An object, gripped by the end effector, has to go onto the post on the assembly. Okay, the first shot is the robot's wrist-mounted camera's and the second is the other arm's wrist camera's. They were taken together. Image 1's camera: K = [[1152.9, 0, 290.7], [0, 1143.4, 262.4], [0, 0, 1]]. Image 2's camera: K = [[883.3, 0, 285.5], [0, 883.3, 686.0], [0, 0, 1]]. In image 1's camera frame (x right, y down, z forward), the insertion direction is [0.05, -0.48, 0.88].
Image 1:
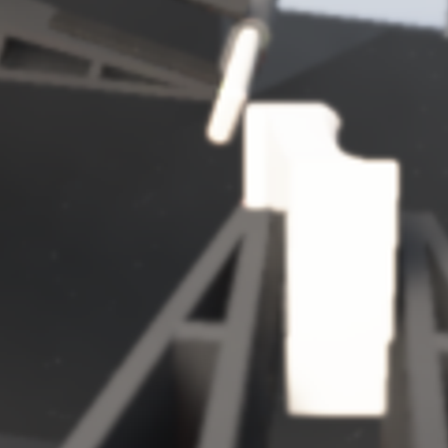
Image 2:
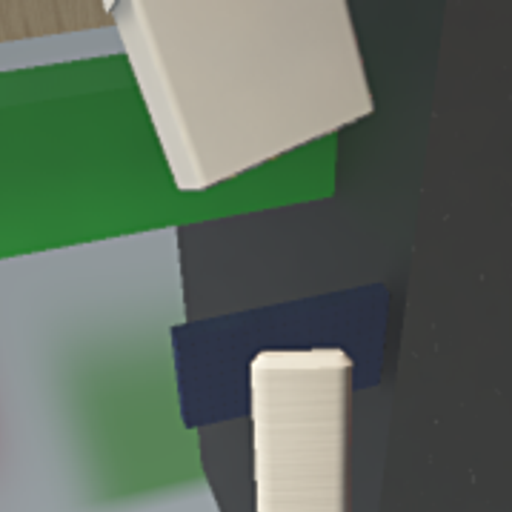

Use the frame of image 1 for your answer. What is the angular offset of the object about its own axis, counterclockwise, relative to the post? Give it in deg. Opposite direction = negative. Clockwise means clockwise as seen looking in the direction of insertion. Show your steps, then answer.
Across its leading end, its midline runs from (245, 166) to (325, 167)
Matched to the post, that would run from (248, 154) to (323, 180)
So it's rolled about 18° counterclockwise
Final answer: 18
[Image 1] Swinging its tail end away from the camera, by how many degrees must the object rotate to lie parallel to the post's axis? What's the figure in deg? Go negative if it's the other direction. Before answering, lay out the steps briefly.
Leading end at (285, 167)
50 mm back along its center line: (307, 214)
If it were straight, that would be at (262, 334)
The difference has a component of 115.7 px closer to the camera
At about 7.32 px/mm, that's 115.7 / 7.32 = 15.8 mm
Its tail end leans asin(15.8 / 50) = 18° that way, so its leading end points farther from the camera
Final answer: 18
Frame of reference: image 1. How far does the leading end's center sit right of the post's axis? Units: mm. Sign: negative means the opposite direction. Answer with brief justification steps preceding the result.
Leading end at (285, 167), post at (226, 118)
Gap along the axis ≈ 17.6 mm
Pushed straight on, it lands at (291, 126)
Its miss has a component of 65.3 px right
Scale that way ≈ 5.83 px/mm
Offset = 65.3 / 5.83 = 11.2 mm
Final answer: 11.2
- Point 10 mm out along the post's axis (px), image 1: (220, 140)
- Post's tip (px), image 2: (301, 353)
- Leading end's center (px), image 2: (273, 153)
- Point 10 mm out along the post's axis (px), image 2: (300, 250)
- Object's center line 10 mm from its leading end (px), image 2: (238, 43)
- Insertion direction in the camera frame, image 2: [0.02, 0.81, 0.58]
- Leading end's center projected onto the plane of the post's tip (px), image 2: (278, 328)
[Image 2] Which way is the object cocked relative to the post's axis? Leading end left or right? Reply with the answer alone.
Right
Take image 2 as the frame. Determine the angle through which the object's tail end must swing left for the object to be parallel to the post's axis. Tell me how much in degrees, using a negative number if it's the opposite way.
-19
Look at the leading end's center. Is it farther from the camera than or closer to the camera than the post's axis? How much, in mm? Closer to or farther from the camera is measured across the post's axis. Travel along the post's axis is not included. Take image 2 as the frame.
11.0 mm farther
